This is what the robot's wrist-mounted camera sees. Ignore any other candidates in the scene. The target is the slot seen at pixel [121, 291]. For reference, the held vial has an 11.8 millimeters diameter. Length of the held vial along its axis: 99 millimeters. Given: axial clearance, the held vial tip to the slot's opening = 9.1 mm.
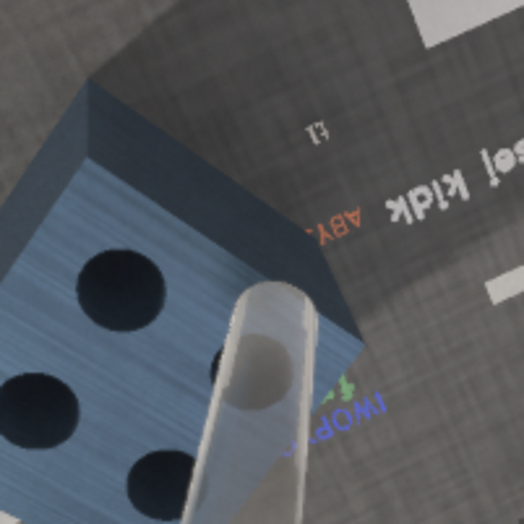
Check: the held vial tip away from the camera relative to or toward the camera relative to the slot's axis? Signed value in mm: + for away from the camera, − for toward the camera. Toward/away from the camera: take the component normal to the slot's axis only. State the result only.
+4.4

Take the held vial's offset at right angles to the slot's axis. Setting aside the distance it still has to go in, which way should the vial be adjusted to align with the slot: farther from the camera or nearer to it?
Nearer
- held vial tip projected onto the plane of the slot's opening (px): [268, 297]

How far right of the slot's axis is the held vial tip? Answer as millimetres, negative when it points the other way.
+20.0

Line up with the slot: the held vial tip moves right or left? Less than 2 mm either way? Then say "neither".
left
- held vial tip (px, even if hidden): [275, 319]

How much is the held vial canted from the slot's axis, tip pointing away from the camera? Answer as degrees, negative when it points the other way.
+1

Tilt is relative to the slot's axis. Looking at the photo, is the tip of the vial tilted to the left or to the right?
To the right.

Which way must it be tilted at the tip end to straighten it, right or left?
left
